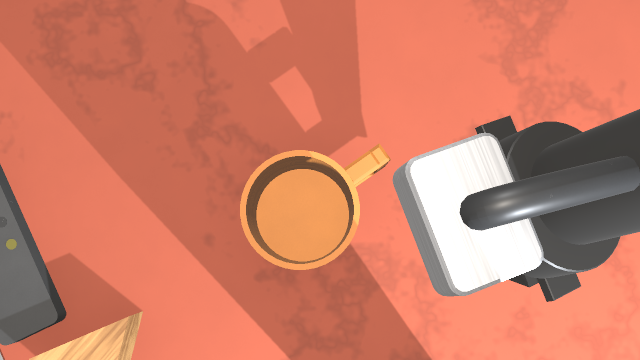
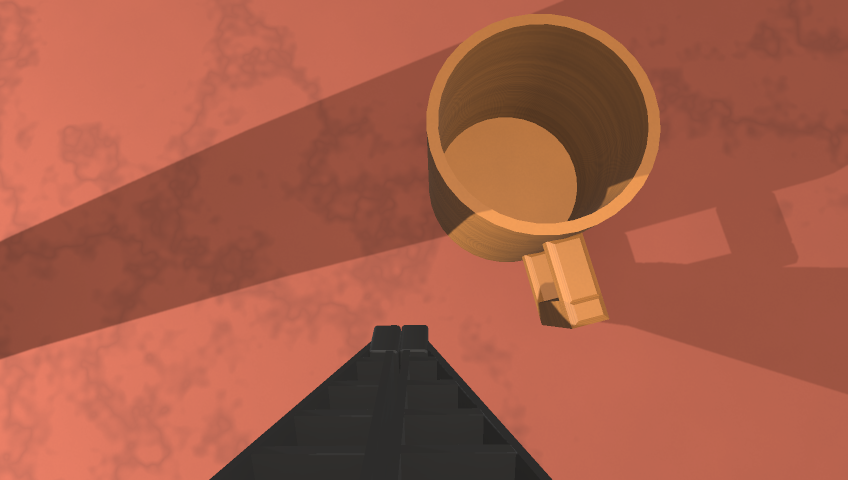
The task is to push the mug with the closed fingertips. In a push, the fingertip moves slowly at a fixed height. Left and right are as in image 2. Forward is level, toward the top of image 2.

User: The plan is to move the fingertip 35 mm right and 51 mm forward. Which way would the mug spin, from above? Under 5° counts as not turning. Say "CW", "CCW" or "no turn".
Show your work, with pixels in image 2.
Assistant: The push goes from (402, 353) to (513, 191).
In image 2, it goes mostly up.
The center of mass is at (522, 179). Projected to the push's height, it's at (538, 154).
The push's line passes through the center of mass.
Pushing up, through the center of mass, slides it with almost no turn.
Answer: no turn

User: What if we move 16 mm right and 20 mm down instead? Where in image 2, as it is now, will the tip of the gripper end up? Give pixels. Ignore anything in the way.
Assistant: (451, 348)

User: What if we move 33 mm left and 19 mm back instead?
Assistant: (292, 417)

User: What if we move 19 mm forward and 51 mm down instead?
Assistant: (410, 296)

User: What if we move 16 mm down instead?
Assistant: (405, 350)

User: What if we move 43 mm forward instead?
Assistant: (404, 217)

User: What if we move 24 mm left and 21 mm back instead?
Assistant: (321, 423)

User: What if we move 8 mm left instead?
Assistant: (377, 353)

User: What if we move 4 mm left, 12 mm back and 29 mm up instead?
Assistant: (379, 413)
